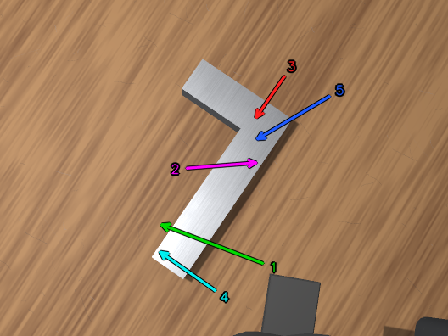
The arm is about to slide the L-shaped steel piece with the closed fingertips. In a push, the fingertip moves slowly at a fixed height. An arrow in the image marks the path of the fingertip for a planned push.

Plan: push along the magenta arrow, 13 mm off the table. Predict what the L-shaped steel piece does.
It slides, and turns counterclockwise by about 25° (seen from above).
